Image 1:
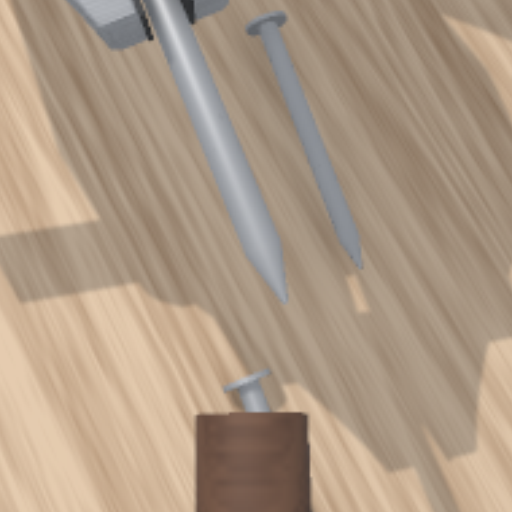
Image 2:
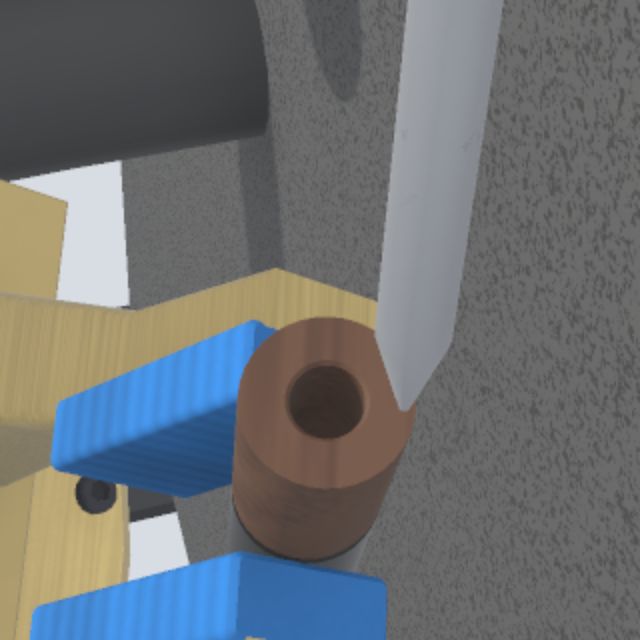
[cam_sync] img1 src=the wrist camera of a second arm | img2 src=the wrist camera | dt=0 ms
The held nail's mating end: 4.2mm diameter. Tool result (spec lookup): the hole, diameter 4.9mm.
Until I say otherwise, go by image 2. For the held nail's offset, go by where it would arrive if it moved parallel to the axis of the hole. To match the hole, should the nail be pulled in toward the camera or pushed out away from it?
Pushed out

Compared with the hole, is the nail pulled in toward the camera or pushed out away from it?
Pulled in

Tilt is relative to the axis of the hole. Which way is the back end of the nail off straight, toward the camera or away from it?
Away from the camera, by 20°.

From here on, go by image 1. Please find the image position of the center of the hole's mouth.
[251, 414]

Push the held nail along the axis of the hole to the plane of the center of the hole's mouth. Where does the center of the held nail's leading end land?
[289, 414]

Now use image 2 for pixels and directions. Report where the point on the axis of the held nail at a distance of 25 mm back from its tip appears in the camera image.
[447, 63]

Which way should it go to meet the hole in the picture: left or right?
Left

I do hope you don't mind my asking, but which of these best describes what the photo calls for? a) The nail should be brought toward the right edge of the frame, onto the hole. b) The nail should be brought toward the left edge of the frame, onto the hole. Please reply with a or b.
b

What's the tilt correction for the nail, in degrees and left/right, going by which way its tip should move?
7° left

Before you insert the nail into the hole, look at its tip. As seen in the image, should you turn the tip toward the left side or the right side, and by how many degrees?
The left side, 7 degrees

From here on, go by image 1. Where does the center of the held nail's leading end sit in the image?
[286, 303]

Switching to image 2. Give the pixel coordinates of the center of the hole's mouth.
[327, 400]

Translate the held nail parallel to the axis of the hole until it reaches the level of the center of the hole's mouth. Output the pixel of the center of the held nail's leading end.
[384, 461]

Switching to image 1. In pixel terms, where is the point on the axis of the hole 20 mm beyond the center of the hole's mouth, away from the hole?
[247, 217]

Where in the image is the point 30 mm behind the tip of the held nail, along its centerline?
[186, 60]

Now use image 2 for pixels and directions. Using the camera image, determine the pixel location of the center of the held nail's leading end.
[404, 407]
